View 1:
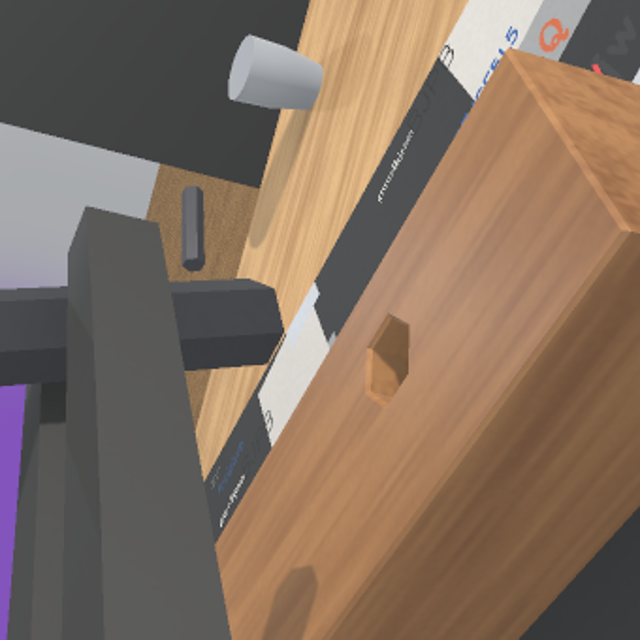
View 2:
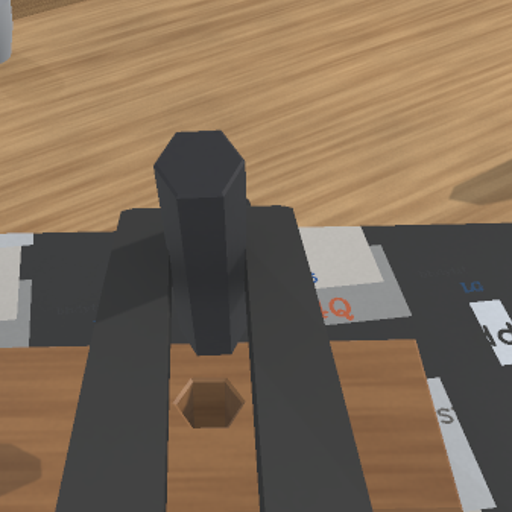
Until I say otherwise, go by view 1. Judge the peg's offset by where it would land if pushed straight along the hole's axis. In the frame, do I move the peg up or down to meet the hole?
down

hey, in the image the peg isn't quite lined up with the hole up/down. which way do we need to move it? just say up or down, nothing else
down

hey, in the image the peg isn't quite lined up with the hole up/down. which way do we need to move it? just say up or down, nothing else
down

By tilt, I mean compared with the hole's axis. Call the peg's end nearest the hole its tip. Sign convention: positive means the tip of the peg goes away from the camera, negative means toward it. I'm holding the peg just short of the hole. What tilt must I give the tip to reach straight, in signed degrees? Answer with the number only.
-15

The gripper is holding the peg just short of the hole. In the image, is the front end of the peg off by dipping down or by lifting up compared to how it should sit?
up

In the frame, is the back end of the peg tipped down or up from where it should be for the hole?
down

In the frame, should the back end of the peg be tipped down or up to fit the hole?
up
